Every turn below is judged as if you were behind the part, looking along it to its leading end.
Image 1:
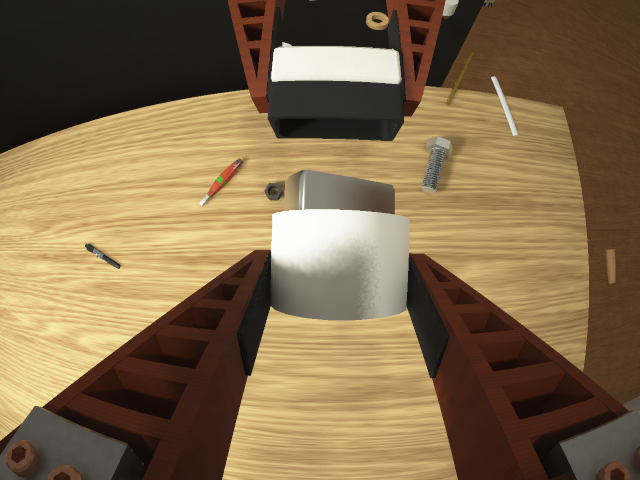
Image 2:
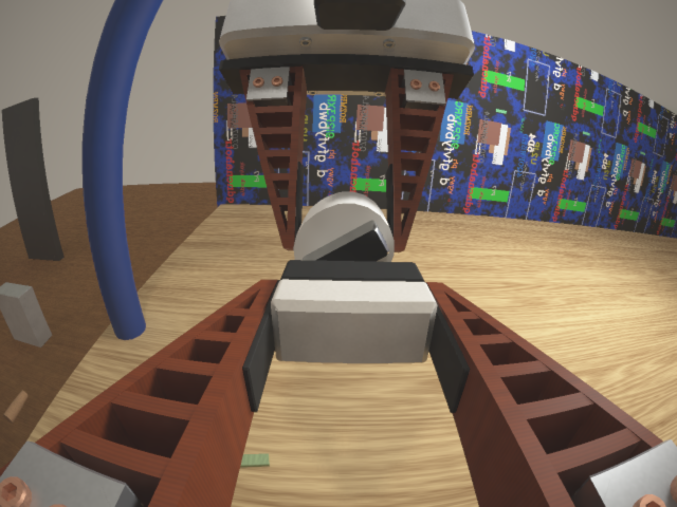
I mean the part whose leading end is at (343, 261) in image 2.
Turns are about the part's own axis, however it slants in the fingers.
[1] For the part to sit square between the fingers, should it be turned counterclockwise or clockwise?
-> counterclockwise

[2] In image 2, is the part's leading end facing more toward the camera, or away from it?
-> toward
